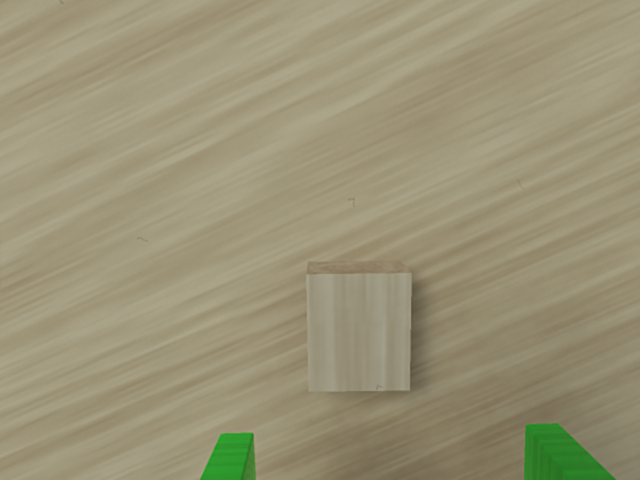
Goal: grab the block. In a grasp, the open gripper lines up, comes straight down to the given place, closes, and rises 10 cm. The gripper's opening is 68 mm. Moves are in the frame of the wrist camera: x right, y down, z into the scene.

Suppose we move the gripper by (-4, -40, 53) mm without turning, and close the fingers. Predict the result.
It's held firmly, and lifts cleanly.

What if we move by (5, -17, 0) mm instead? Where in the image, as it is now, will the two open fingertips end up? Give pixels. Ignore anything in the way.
(273, 391) and (542, 383)

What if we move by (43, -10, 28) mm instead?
(406, 388) and (626, 381)

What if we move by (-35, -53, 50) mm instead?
(174, 248) and (365, 242)
